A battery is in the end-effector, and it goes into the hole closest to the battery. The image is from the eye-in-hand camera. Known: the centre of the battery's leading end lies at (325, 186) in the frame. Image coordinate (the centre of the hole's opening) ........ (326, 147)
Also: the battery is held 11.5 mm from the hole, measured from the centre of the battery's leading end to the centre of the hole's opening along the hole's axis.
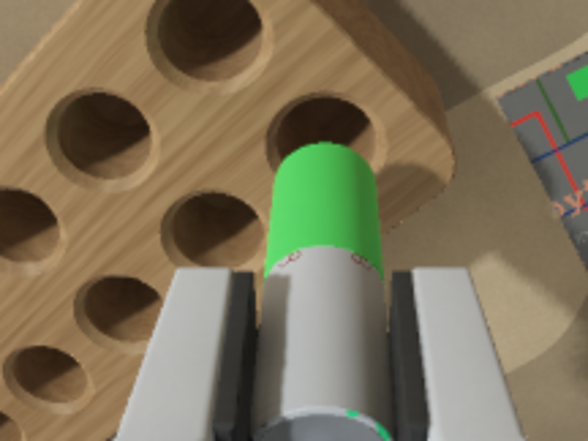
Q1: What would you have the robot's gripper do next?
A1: It's lined up and straight, so push it straight in.
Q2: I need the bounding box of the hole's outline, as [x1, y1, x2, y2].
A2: [276, 101, 376, 190]
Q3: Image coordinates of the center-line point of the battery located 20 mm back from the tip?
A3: (324, 271)
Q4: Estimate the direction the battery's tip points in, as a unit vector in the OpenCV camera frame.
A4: [0.00, -0.60, 0.80]
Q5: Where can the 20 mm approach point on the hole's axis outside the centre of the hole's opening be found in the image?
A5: (325, 219)
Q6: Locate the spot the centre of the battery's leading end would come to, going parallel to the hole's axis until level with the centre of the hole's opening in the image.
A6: (325, 147)
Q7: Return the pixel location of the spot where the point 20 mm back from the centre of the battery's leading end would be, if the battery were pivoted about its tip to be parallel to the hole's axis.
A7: (323, 271)
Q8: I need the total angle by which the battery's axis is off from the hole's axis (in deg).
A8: 0
